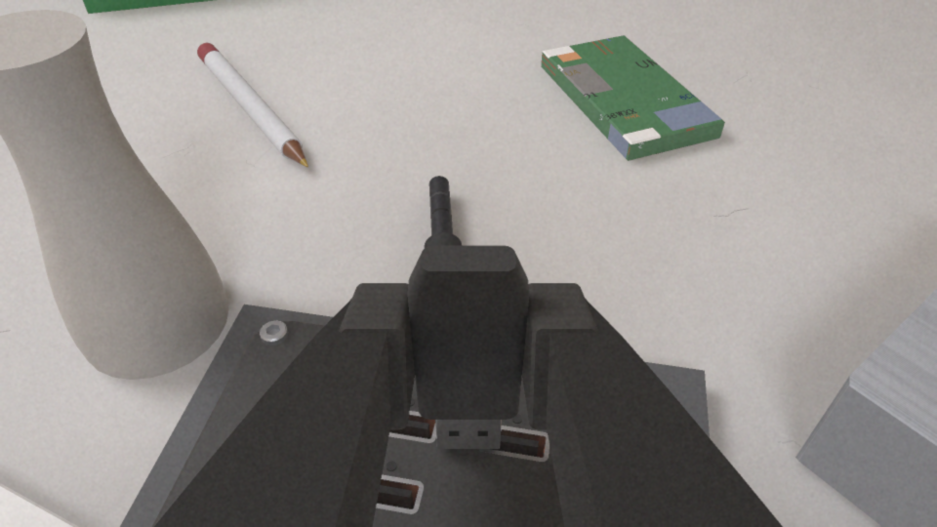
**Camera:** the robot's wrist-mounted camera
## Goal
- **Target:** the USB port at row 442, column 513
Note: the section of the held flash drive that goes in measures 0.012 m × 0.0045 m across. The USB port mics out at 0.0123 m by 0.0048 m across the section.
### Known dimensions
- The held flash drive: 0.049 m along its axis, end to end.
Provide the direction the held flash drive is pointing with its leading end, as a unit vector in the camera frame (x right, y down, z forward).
[0.00, 0.71, 0.71]
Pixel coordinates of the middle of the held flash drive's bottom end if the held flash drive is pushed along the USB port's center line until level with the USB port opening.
(468, 443)
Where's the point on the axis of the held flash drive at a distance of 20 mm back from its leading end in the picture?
(468, 377)
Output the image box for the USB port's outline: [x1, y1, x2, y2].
[480, 426, 546, 458]
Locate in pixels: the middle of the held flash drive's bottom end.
(468, 439)
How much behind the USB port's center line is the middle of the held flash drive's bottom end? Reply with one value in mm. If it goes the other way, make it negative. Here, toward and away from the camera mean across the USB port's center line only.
-1
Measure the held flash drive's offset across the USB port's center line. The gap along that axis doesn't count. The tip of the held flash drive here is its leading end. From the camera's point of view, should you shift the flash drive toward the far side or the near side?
The far side
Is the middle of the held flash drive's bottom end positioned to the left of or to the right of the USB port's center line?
left
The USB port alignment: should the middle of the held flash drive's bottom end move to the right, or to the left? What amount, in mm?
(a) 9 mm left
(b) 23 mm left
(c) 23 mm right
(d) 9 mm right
d
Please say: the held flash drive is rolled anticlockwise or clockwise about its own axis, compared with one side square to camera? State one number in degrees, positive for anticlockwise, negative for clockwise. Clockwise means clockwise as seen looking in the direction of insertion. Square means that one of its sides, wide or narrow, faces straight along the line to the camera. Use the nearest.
0
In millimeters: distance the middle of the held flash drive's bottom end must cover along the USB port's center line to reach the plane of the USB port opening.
2 mm
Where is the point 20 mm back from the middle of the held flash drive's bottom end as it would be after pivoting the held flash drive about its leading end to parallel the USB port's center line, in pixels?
(468, 377)
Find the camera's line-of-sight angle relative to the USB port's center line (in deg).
31
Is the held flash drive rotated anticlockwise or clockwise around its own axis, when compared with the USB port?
anticlockwise
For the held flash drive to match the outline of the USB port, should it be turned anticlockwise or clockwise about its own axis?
clockwise
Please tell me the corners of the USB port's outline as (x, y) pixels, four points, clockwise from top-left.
(484, 426), (546, 436), (543, 458), (480, 447)
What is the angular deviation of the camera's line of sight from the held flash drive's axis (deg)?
31
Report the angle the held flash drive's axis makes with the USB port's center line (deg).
0
